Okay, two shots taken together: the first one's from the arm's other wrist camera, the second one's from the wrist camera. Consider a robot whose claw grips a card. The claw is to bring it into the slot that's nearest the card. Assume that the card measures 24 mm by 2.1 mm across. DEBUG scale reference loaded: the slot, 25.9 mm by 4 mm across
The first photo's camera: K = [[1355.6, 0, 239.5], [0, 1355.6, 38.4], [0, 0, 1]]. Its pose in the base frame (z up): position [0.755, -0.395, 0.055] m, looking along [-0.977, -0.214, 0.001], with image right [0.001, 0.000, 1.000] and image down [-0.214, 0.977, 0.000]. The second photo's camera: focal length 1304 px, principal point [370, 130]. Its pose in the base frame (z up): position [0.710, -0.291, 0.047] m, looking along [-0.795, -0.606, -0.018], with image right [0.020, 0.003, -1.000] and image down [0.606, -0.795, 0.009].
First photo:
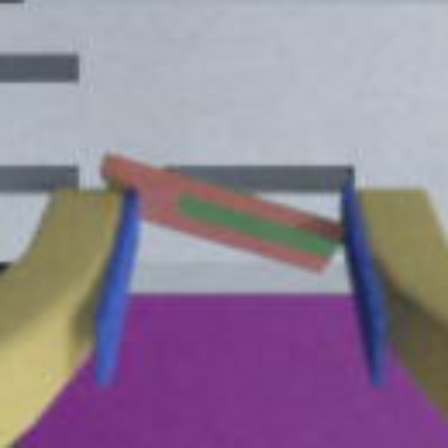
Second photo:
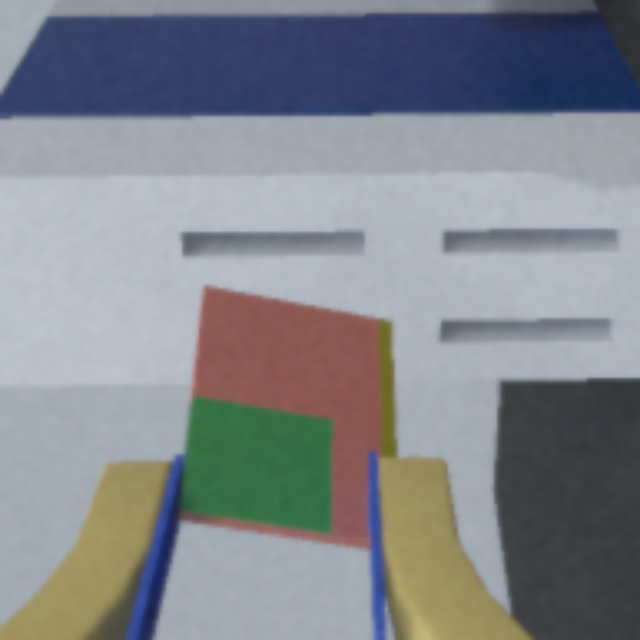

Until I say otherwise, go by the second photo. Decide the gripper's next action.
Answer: Tilt the card's rear end 15.1° nearer to the camera, pivoting on its leading end. Roll it 16.5° anticlockwise, as seen from its rear end. Move the card 3.8 mm to the left and 4.5 mm further from the camera. Then guide it straight in.
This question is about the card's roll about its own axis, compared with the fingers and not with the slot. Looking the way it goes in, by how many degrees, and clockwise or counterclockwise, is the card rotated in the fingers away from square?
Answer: It's rotated 16.5° clockwise away from square.
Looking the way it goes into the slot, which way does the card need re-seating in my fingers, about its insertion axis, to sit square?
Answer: Counterclockwise
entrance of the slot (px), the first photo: [258, 179]
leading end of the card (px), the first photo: [225, 236]
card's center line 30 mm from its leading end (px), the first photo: [222, 200]
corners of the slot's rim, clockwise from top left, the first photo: [162, 165], [354, 165], [354, 194], [162, 194]
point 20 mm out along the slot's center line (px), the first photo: [261, 198]
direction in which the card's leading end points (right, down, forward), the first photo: [0.00, 0.26, 0.97]
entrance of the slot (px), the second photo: [273, 244]
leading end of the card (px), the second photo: [297, 307]
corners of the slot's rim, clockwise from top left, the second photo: [180, 232], [364, 230], [364, 255], [182, 257]
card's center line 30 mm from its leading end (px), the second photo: [290, 516]
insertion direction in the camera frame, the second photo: [-0.02, -0.42, 0.91]
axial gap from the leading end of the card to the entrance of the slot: 23.2 mm
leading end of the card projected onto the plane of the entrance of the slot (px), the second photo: [302, 218]
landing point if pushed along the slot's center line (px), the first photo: [226, 210]
